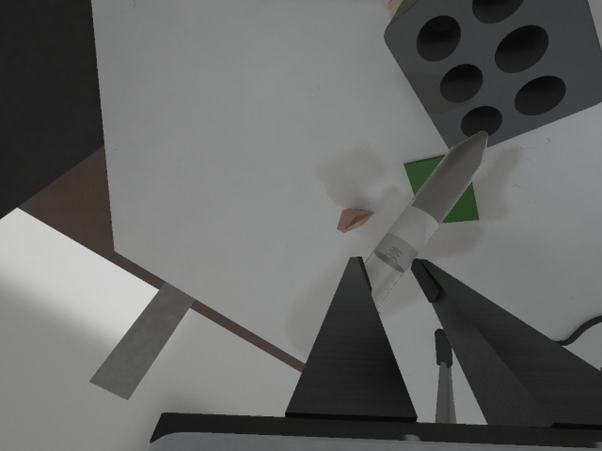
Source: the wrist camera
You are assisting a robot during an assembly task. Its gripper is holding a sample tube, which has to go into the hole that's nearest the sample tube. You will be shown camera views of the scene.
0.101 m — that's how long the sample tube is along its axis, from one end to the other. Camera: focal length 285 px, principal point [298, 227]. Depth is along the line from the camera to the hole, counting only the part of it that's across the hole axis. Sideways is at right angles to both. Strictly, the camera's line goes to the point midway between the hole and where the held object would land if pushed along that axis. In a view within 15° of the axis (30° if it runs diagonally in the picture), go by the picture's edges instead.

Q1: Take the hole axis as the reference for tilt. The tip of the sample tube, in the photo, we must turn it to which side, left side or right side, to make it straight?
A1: left
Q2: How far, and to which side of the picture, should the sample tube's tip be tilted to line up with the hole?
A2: 30° to the left
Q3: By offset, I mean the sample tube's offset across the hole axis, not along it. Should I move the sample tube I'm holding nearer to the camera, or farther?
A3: I should move it farther.
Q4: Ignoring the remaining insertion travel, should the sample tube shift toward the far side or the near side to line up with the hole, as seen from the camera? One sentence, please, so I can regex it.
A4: It should shift toward the far side.
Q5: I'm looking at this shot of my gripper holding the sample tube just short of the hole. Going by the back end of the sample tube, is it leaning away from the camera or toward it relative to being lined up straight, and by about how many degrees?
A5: Away from the camera, 16°
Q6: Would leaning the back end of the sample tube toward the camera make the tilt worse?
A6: No
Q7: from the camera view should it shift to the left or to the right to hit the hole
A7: to the left
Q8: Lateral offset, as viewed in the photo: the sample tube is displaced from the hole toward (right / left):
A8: Right
